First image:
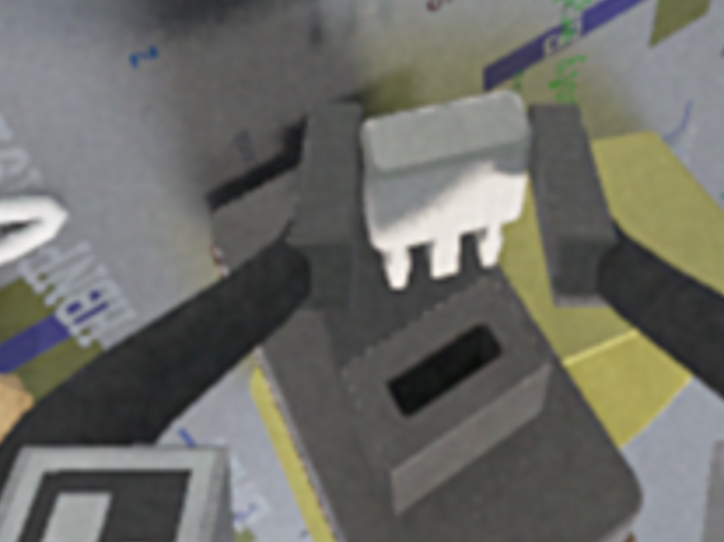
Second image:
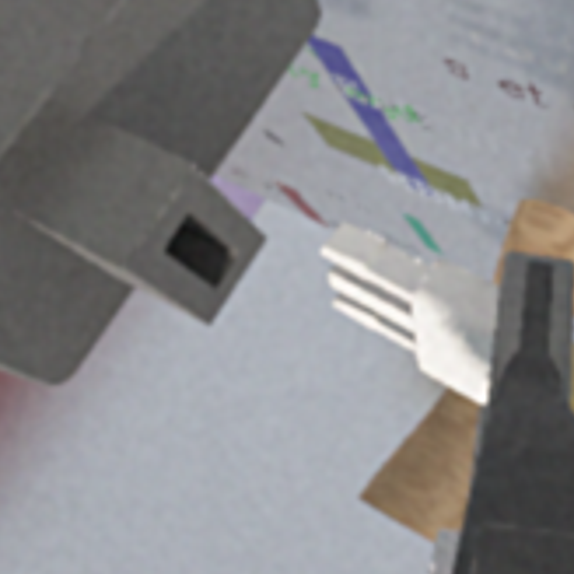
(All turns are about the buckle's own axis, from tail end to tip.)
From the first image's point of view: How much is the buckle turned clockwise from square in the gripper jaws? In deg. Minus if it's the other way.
-13
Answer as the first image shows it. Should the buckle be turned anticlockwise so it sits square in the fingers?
No
